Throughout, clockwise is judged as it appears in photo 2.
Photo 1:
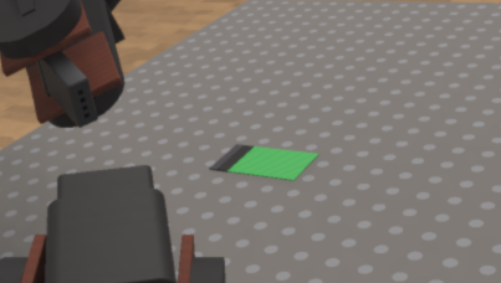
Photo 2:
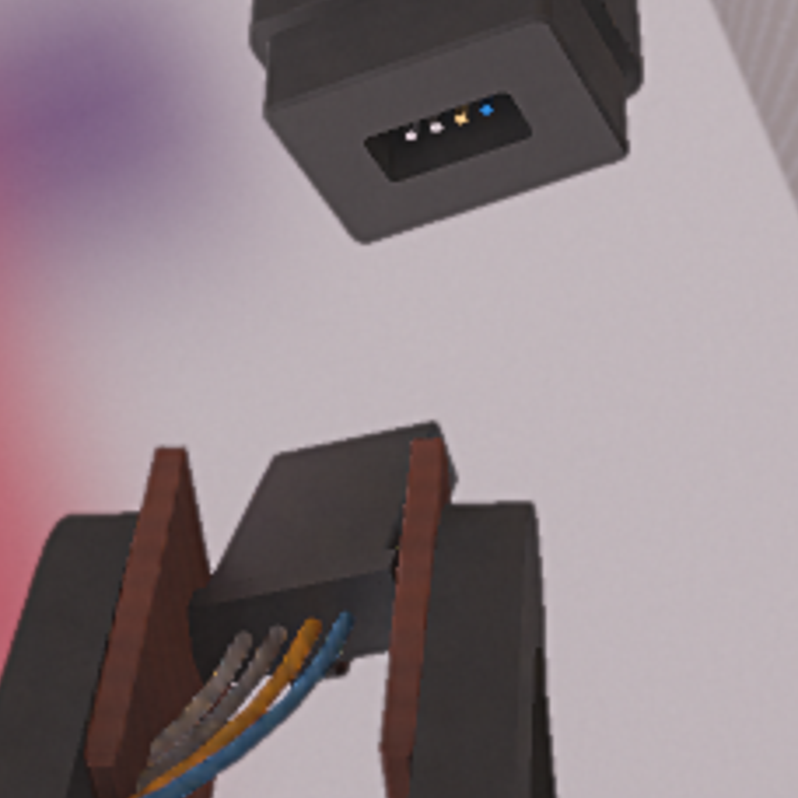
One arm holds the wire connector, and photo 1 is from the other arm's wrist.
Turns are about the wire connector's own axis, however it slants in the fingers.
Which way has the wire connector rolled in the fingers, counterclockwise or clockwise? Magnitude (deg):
counterclockwise, 14 degrees
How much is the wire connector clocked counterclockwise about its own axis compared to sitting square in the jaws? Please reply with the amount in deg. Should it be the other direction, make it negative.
14
